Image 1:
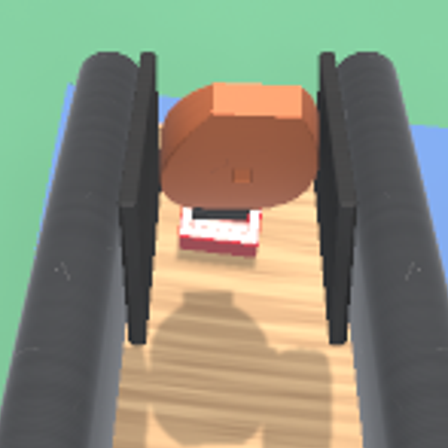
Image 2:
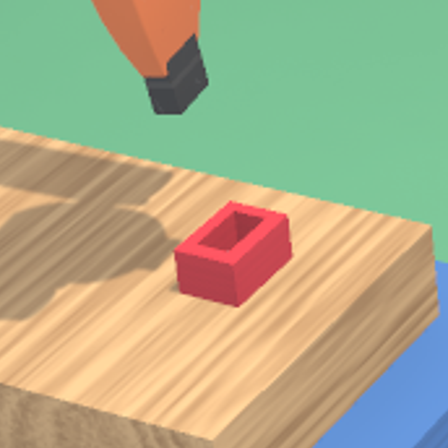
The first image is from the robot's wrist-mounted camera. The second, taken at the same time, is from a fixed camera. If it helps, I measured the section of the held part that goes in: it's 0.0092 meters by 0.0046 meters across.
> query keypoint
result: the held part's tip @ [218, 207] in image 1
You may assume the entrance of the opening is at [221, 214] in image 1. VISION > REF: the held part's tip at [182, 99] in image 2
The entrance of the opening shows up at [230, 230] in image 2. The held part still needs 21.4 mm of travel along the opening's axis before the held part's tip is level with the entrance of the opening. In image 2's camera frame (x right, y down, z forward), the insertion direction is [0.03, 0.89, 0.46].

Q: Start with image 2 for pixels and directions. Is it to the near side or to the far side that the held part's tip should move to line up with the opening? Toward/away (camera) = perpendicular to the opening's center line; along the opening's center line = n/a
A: near side
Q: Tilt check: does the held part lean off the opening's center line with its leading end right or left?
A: right
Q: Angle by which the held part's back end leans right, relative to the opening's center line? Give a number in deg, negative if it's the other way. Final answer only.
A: -7
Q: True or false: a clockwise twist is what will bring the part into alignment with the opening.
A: True
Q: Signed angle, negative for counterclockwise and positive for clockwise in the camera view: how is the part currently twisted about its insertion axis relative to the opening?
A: -6°
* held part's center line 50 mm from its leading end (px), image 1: [249, 121]
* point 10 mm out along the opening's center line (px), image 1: [222, 196]
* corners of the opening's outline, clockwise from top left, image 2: [195, 243], [233, 209], [265, 217], [228, 250]
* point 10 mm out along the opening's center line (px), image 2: [223, 173]
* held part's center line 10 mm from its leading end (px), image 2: [165, 41]
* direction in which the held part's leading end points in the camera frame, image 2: [0.16, 0.87, 0.47]
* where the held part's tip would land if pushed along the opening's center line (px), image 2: [198, 220]
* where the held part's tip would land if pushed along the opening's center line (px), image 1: [215, 244]
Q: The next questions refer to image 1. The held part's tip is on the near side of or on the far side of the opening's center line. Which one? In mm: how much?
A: near side, 6 mm
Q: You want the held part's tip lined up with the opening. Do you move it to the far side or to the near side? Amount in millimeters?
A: far side, 6 mm
